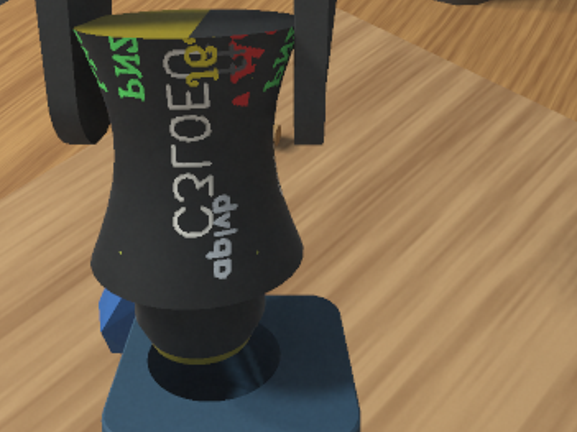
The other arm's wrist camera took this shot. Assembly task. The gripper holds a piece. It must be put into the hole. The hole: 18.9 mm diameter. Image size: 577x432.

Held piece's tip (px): [201, 331]
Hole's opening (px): [214, 352]
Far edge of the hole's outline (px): [212, 313]
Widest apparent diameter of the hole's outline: 133 px
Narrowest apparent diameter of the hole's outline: 88 px
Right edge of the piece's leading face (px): [250, 328]
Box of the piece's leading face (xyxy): [152, 303, 250, 364]
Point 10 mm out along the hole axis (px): [212, 289]
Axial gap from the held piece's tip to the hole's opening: 2.3 mm
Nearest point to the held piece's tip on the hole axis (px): [213, 338]
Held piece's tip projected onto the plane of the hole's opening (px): [202, 345]
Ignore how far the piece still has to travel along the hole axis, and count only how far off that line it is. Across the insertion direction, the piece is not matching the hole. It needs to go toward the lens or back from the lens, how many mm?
Toward the lens, 1.8 mm.
